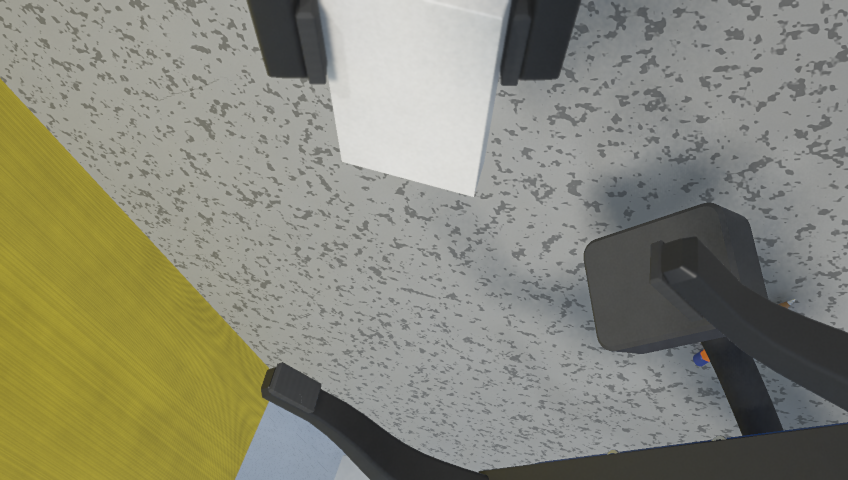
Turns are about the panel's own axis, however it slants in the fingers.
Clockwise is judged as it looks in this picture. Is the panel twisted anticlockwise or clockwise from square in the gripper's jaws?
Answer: clockwise
